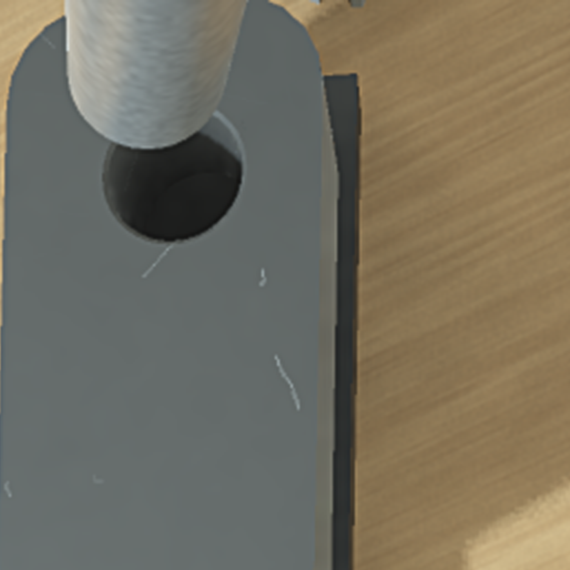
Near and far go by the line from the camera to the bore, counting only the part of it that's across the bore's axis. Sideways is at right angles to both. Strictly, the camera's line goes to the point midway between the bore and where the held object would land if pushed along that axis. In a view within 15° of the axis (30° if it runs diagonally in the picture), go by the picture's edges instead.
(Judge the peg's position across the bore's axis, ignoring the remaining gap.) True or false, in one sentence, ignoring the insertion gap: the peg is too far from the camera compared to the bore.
True, it is too far from the camera.

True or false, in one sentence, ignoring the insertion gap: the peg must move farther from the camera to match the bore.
False, it must not move farther from the camera.

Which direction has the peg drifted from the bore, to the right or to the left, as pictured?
It has drifted to the right.

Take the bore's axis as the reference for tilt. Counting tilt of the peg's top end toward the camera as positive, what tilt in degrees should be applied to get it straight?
-6.6°

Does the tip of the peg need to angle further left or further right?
Further right

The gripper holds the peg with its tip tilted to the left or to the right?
The tip is tilted to the left.
